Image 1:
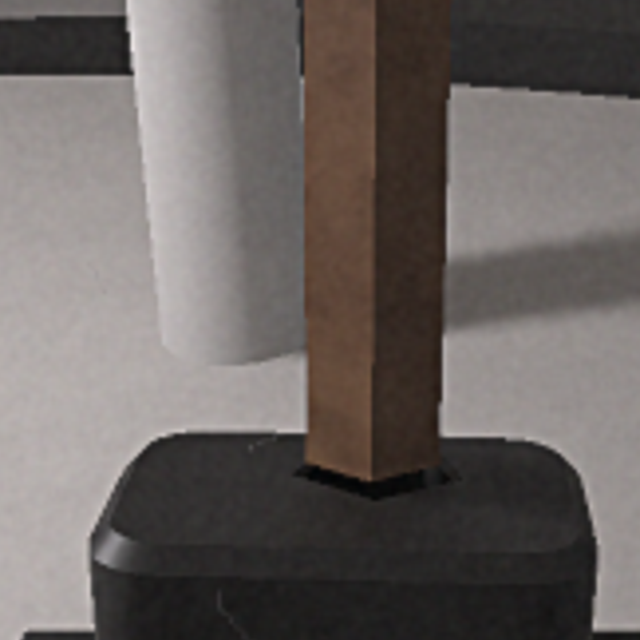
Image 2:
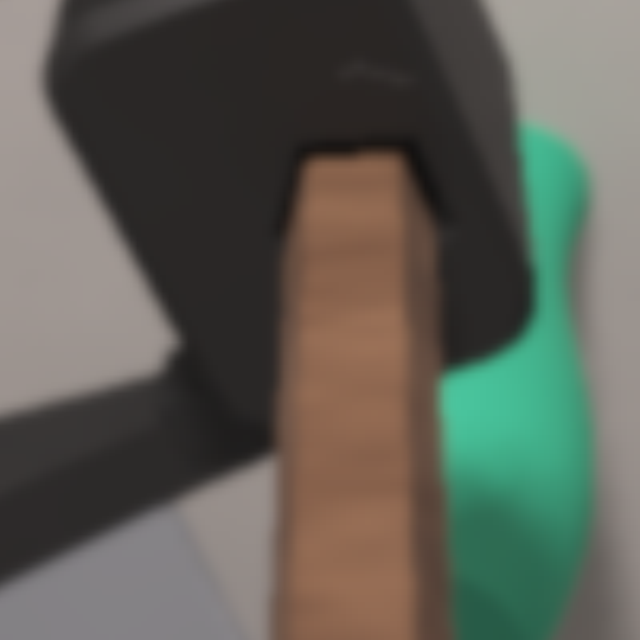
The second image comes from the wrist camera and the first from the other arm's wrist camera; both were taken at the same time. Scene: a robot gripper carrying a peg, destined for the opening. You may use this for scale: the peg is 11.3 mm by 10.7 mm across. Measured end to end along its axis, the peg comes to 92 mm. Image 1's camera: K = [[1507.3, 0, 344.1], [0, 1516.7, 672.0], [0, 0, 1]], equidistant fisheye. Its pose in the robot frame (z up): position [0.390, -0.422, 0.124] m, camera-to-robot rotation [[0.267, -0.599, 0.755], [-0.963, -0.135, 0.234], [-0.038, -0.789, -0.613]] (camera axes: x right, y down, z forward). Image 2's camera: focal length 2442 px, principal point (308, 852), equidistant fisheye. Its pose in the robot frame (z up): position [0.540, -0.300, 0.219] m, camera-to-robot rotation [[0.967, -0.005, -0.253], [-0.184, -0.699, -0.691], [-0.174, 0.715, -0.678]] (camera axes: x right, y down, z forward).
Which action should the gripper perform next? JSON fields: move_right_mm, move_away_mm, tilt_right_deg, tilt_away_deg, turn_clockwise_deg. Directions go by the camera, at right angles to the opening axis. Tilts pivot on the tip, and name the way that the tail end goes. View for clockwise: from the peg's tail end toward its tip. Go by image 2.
{"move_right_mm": 0.3, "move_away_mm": 0.3, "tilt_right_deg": 0, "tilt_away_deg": 0, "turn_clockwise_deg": 0}
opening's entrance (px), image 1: (378, 466)
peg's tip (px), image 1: (373, 455)
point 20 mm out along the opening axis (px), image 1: (381, 237)
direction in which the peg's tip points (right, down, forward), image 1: [0.00, 0.88, 0.48]
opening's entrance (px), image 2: (363, 210)
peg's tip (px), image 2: (358, 213)
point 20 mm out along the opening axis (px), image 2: (363, 351)
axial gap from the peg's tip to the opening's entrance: 1.1 mm
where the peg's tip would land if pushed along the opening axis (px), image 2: (358, 206)
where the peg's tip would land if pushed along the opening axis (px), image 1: (373, 467)
